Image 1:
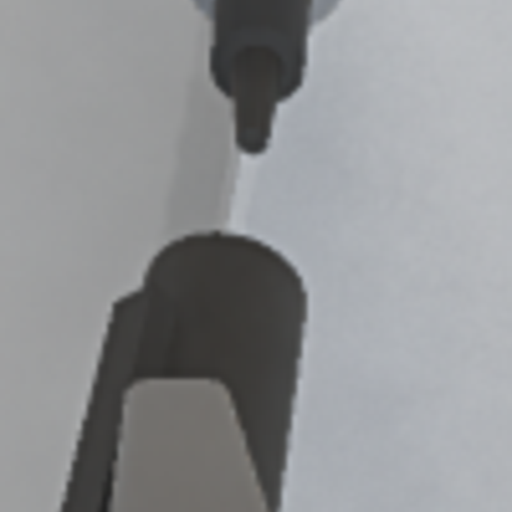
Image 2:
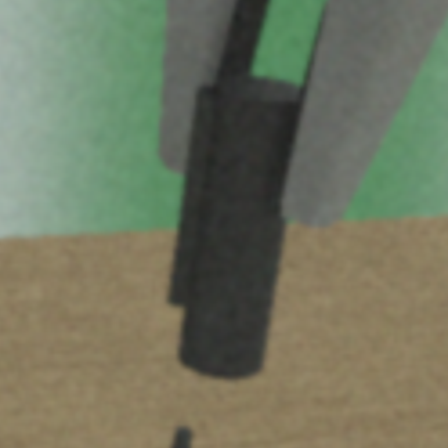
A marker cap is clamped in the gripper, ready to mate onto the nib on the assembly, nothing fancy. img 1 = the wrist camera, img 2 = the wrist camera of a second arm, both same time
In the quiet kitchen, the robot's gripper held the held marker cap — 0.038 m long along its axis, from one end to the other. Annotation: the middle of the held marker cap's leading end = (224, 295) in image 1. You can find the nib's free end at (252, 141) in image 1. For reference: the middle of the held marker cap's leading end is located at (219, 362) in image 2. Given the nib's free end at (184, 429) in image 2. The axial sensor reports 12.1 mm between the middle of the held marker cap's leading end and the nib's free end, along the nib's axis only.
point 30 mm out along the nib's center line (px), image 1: (232, 416)
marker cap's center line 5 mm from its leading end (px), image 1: (215, 342)
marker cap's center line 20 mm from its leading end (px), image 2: (241, 222)
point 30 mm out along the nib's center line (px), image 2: (222, 222)
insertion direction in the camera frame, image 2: [-0.14, 0.91, 0.38]
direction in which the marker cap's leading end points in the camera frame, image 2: [-0.10, 0.89, 0.44]
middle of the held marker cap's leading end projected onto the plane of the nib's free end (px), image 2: (203, 444)
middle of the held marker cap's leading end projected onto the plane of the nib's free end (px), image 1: (233, 194)
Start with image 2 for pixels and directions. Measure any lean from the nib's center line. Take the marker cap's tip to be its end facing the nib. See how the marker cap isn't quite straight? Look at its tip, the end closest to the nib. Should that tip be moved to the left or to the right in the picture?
Left
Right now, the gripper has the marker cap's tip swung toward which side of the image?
Right
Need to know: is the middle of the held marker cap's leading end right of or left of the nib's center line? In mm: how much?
3 mm right
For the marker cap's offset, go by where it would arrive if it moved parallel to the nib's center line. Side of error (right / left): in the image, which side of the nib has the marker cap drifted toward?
Right
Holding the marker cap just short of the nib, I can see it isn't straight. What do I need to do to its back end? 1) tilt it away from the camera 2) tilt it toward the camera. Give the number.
1
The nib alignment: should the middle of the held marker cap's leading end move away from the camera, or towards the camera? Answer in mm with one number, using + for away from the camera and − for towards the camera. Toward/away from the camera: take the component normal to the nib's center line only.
4
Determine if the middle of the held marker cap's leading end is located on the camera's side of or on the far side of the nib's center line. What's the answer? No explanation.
camera's side
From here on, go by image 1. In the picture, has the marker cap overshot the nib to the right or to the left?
It has overshot to the left.
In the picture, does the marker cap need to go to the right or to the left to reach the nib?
It needs to go to the right.
